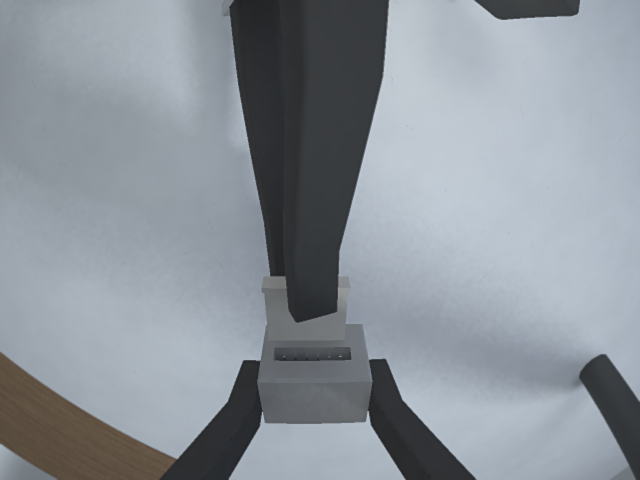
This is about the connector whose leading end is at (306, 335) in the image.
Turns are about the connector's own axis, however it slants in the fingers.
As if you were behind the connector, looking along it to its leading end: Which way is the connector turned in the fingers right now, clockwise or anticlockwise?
clockwise

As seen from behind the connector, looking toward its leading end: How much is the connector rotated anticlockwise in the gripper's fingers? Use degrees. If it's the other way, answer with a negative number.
-21

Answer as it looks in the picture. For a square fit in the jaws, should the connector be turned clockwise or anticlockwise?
anticlockwise
